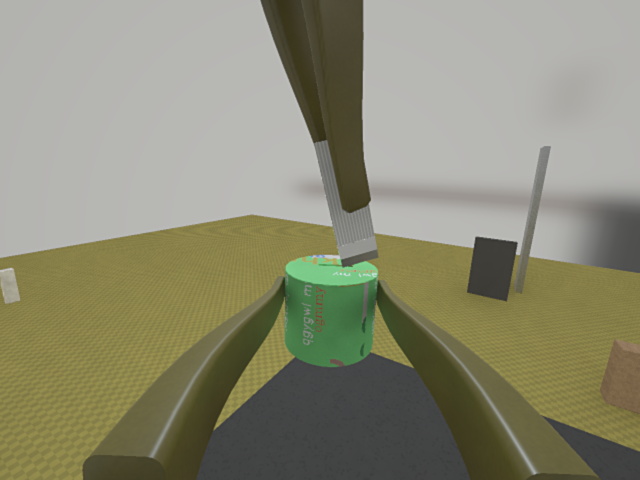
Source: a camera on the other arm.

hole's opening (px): (336, 265)
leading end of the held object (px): (360, 262)
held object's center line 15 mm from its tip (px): (353, 230)
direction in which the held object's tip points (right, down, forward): [0.22, 0.91, 0.35]
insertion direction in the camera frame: [-0.04, 0.98, 0.19]
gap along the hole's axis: 8.1 mm
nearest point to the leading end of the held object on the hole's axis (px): (336, 249)
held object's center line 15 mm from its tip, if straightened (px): (362, 227)
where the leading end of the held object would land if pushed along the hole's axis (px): (359, 280)

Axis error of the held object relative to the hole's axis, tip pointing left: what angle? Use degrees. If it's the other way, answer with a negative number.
-14

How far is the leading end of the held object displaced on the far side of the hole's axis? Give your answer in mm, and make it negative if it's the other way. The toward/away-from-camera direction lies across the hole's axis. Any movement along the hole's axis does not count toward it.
-18.4

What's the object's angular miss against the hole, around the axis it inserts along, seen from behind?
10 degrees counterclockwise

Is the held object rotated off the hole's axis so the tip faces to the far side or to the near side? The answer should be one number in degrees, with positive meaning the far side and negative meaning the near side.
11

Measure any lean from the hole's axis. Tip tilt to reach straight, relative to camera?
11° toward the camera.

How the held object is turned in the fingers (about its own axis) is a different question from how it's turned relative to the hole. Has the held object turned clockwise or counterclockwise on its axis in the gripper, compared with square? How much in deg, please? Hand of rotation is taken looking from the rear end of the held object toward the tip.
clockwise, 21°
